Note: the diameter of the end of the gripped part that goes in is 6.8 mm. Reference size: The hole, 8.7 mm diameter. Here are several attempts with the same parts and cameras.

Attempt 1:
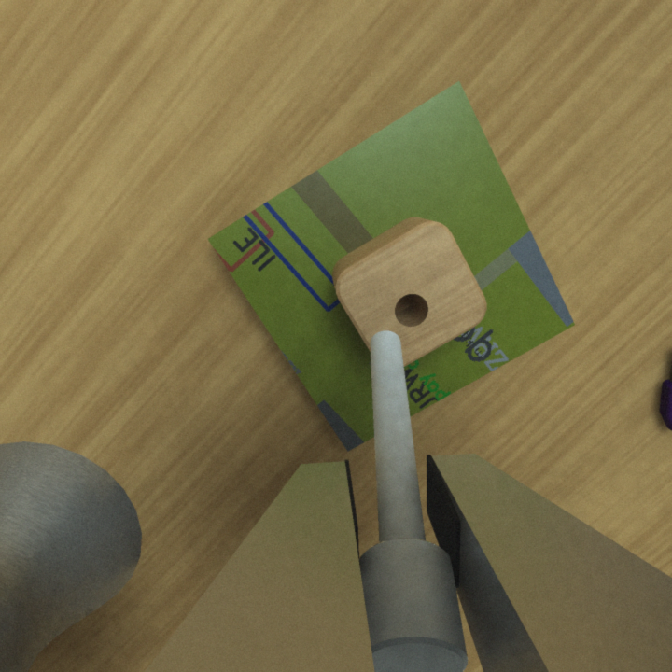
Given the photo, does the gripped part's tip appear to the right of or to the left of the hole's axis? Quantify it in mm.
left, 9 mm

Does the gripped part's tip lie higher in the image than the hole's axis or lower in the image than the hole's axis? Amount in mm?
lower, 3 mm

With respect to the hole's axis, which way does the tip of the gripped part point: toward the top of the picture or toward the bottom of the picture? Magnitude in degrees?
up, 20°
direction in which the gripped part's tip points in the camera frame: [0.03, -0.58, 0.81]

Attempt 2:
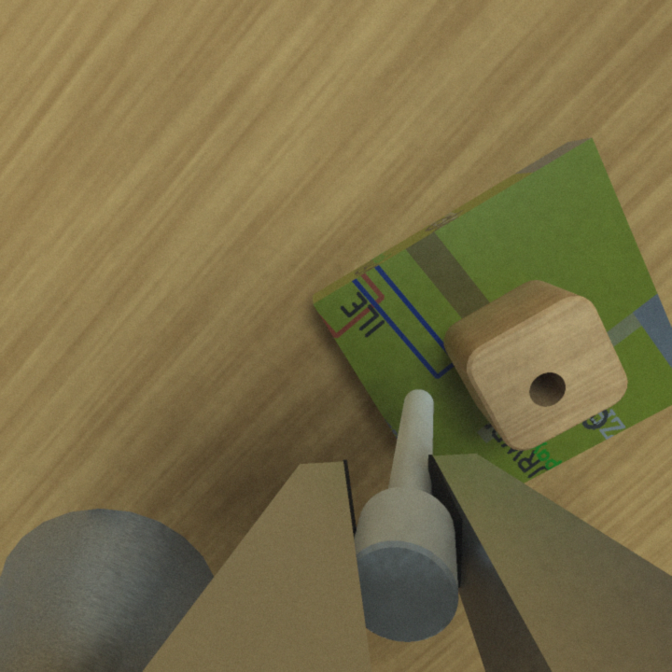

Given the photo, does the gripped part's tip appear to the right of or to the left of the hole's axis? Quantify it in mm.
left, 31 mm

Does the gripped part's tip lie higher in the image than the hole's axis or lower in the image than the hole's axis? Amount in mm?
lower, 3 mm

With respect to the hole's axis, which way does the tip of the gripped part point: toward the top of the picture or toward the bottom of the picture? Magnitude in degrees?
down, 3°
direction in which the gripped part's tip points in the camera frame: [0.19, -0.22, 0.96]

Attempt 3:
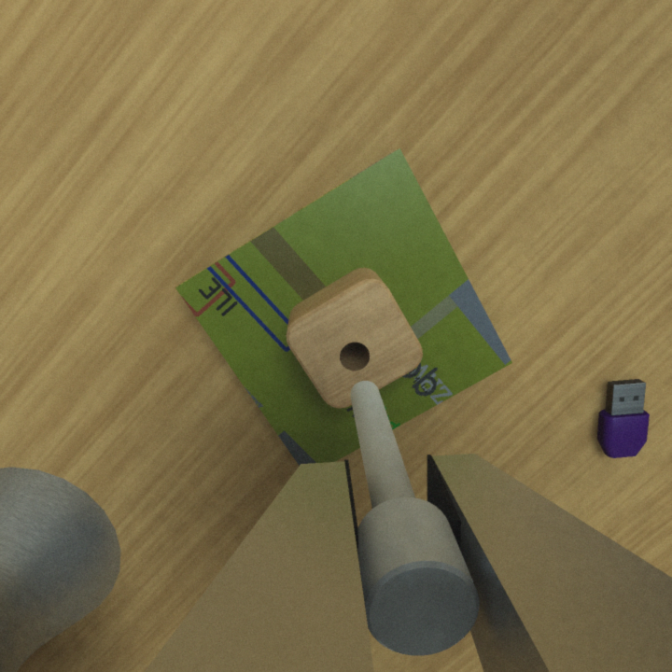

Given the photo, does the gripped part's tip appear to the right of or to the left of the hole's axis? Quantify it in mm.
0 mm

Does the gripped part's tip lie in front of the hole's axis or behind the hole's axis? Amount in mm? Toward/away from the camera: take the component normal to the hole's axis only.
0 mm

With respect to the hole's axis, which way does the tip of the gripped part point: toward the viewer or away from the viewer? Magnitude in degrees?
0°
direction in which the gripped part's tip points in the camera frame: [-0.04, -0.28, 0.96]
